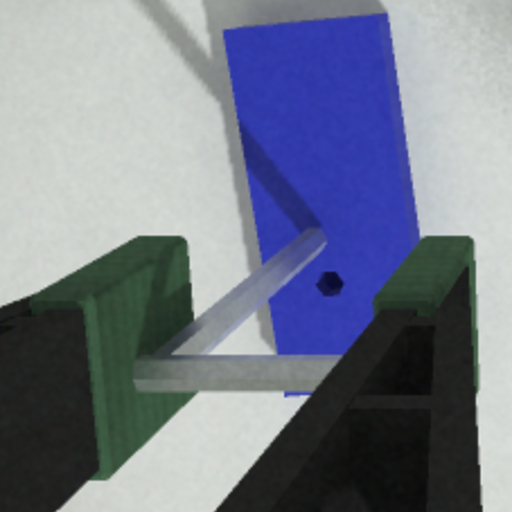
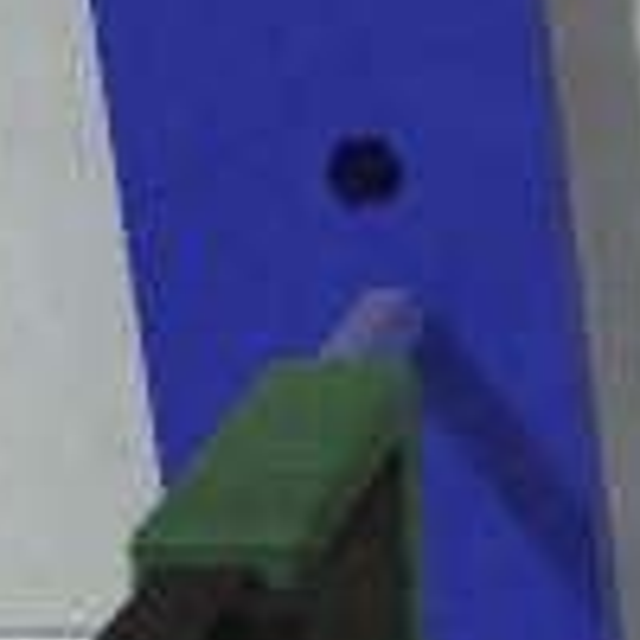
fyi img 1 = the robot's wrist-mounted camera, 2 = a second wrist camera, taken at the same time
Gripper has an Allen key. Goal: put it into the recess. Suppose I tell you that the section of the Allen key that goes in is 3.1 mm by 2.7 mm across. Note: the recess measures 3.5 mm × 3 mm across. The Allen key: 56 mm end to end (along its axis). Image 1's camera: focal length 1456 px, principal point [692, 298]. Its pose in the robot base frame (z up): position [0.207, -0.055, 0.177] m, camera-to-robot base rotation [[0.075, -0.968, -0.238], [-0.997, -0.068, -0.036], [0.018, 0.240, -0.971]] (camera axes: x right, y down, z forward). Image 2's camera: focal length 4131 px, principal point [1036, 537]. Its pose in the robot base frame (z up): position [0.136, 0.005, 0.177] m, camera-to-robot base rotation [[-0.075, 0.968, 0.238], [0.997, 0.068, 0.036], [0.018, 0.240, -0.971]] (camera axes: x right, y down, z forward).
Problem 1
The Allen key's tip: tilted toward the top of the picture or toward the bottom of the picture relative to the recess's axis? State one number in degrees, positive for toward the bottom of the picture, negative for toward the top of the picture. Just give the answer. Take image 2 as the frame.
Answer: 0
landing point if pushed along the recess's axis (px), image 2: [394, 311]
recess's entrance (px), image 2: [364, 174]
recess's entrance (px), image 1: [329, 283]
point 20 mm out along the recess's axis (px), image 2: [288, 258]
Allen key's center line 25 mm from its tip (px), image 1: [257, 288]
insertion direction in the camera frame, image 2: [-0.02, -0.24, 0.97]
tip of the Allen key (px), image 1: [315, 239]
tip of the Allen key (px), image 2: [390, 318]

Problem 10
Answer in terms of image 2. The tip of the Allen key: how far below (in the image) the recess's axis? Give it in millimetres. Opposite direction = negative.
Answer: 6

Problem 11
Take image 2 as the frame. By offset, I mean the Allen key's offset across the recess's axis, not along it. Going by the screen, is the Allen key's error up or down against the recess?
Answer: The error is down on the screen.
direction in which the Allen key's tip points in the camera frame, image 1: [-0.02, -0.24, 0.97]
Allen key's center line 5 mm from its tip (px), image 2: [373, 341]
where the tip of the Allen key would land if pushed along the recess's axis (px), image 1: [318, 236]
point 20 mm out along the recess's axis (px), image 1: [287, 327]

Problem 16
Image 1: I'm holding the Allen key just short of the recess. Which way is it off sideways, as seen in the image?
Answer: Left.
